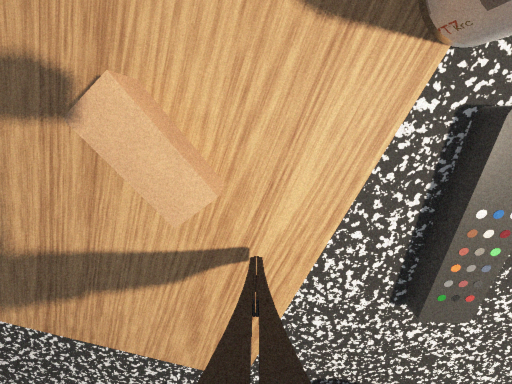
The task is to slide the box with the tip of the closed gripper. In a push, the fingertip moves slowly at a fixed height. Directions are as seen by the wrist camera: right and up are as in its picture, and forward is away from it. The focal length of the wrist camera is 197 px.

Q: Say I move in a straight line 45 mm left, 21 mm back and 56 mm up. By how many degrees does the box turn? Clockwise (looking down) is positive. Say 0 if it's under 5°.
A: 0

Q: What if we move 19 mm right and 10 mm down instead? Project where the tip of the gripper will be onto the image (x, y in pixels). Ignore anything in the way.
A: [279, 275]

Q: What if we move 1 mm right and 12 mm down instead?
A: [257, 277]

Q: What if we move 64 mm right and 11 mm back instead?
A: [338, 268]
